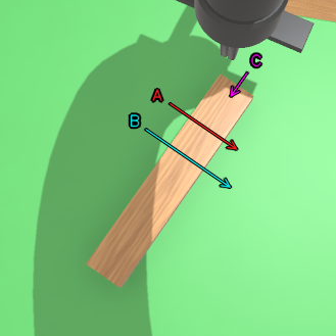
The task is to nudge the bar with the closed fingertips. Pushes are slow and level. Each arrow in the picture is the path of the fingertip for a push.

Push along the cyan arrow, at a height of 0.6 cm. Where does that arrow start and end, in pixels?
From (145, 129) to (229, 186)

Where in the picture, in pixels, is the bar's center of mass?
(171, 180)

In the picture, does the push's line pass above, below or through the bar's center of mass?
Above it

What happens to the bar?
It slides, and turns clockwise by about 35° (seen from above).
